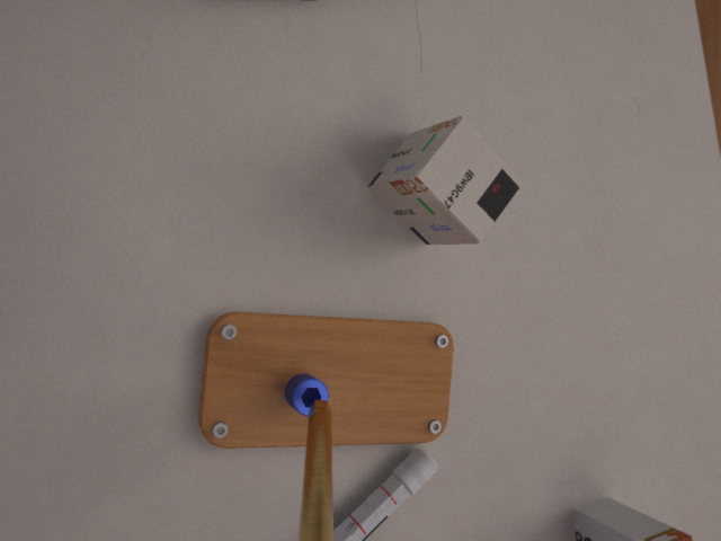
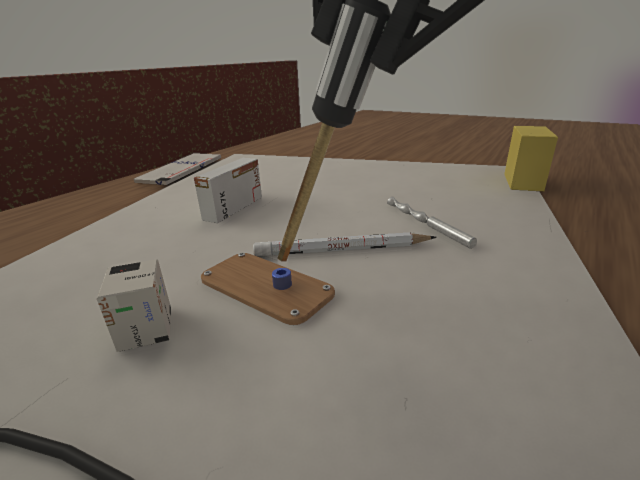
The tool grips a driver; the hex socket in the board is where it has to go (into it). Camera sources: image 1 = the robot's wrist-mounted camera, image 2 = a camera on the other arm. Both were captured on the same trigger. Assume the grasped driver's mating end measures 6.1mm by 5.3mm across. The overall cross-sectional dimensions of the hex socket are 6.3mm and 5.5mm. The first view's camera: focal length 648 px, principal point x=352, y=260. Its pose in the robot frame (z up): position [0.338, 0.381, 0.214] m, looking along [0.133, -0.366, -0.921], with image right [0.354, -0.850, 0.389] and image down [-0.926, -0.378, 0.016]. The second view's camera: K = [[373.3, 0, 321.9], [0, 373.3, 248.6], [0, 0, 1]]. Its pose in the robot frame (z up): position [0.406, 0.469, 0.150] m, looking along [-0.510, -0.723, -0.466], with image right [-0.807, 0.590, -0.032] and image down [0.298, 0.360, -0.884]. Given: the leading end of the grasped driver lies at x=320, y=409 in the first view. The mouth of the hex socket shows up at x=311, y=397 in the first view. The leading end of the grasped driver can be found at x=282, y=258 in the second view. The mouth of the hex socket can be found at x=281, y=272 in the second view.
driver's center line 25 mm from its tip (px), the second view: x=295, y=221
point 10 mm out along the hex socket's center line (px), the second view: x=279, y=256
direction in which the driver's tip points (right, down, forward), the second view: [-0.33, 0.79, 0.52]
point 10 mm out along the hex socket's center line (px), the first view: x=323, y=405
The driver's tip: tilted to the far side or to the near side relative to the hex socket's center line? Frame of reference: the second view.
far side
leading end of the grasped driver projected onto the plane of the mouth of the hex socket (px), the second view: x=283, y=271
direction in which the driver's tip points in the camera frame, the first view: [-0.04, -0.12, 0.99]
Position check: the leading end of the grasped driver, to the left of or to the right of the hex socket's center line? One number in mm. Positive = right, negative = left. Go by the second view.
1.1
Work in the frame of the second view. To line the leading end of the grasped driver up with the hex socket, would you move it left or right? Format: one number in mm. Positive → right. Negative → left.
-1.1
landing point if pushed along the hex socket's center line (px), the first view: x=310, y=402
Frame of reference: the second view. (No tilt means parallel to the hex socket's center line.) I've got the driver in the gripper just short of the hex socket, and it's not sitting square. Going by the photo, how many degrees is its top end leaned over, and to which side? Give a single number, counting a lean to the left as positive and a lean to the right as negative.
-19.7°
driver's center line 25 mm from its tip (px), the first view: x=319, y=446
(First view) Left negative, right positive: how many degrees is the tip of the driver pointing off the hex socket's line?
20.7°
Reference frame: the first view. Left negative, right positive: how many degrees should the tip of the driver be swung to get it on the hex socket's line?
-20.7°
